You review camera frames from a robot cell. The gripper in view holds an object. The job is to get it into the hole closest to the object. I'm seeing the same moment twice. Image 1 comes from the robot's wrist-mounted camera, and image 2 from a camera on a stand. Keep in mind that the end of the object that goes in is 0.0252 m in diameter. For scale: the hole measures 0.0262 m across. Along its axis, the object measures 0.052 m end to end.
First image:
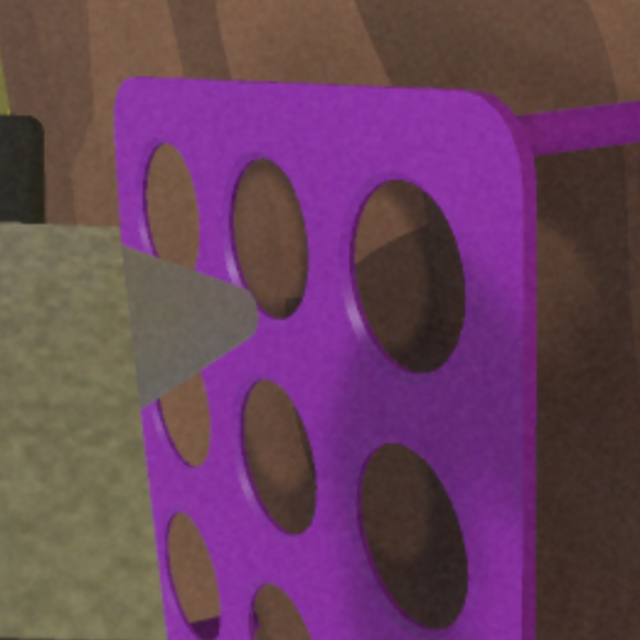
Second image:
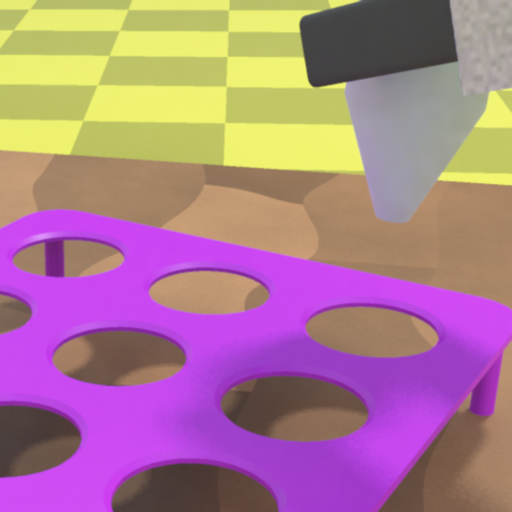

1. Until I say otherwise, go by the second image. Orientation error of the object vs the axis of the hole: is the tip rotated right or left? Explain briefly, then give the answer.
Tip at [392, 217]
20 mm back along its center line: [411, 114]
If it were straight, that would be at [403, 114]
The difference has a component of 8.3 px right
At about 5.64 px/mm, that's 8.3 / 5.64 = 1.5 mm
Its back end leans asin(1.5 / 20) = 4° that way, so its tip points left
Final answer: Left

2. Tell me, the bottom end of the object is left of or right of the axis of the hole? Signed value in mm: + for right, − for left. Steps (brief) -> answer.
Tip at [392, 217], hole at [371, 325]
Gap along the axis ≈ 23.7 mm
Pushed straight in, it lands at [380, 329]
Its miss has a component of 9.0 px right
Scale that way ≈ 5.16 px/mm
Offset = 9.0 / 5.16 = 1.7 mm
Final answer: 1.7

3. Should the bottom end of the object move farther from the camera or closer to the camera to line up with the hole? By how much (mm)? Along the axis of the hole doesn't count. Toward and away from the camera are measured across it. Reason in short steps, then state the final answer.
The second image: tip at [392, 217], hole at [371, 325]
The first image: tip at [244, 313], hole at [397, 278]
Let g be the gap along the axis, d the offset away from the second image's camera, and s the offset to the right in the second image
s ≈ 1.7 mm
In the second image it looks 20.9 mm out along the axis: 0.91 g + 0.42 d = 20.9
In the first image it looks 1.3 mm across the axis (down is positive): -1.0 d - 0.07 s = 1.3
Solving: g = 23.6 mm, d = -1.4 mm
Final answer: 1.4 mm farther

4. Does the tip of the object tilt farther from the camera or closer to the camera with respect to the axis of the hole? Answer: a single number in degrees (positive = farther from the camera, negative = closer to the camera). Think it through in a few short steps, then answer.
Tip at [392, 217]
20 mm back along its center line: [411, 114]
If it were straight, that would be at [403, 114]
The difference has a component of 1.0 px farther from the camera
At about 1.47 px/mm, that's 1.0 / 1.47 = 0.7 mm
Its back end leans asin(0.7 / 20) = 2° that way, so its tip points closer to the camera
Final answer: -2
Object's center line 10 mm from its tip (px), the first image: [174, 321]
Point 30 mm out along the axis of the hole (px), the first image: [191, 311]
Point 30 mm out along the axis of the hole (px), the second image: [386, 182]
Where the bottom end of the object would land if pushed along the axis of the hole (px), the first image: [406, 286]
